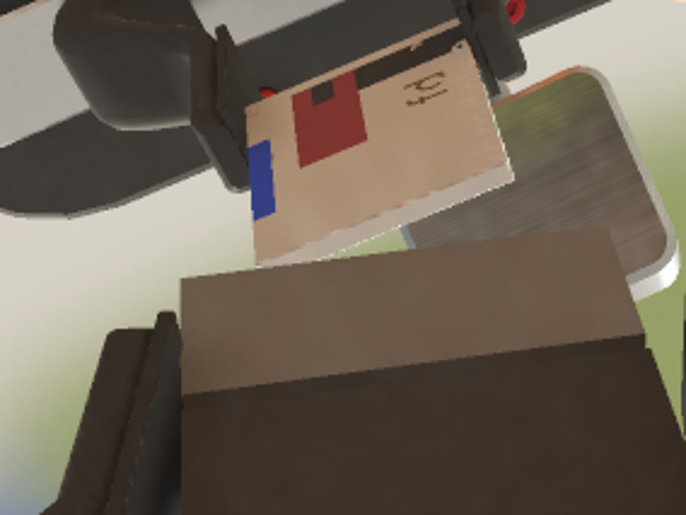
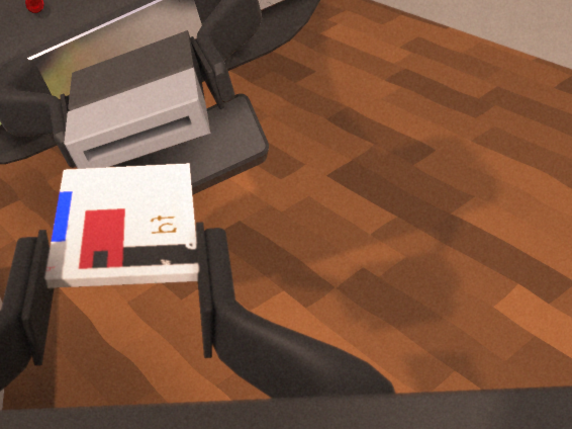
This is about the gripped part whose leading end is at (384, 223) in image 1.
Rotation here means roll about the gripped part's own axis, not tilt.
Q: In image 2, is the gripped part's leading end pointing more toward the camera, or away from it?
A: away
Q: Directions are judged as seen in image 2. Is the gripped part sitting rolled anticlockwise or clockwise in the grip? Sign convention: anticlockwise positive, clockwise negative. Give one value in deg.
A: 0
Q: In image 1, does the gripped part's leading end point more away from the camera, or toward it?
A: toward
